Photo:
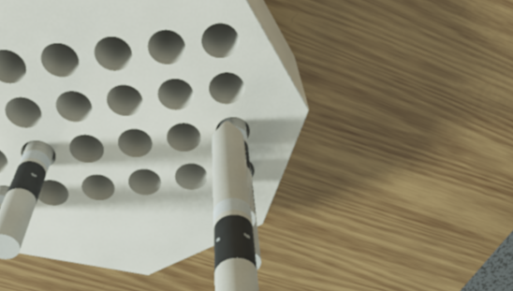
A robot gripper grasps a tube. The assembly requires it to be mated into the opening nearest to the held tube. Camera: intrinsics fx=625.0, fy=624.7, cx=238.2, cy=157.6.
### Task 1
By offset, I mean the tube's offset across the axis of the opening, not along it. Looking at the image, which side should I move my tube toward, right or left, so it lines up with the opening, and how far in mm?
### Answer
Right, 0.7 mm
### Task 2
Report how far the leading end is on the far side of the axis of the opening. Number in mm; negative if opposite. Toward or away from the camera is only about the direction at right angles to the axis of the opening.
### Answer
2.9
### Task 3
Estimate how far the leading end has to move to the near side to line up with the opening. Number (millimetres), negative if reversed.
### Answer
2.9
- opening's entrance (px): (226, 88)
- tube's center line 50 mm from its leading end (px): (232, 219)
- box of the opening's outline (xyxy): [208, 72, 244, 104]
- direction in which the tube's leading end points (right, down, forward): [-0.05, -0.57, 0.82]
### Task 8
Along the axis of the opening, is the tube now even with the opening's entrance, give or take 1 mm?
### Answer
no
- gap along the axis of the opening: 20.3 mm
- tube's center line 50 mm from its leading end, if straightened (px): (232, 220)
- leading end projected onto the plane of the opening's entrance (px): (225, 95)
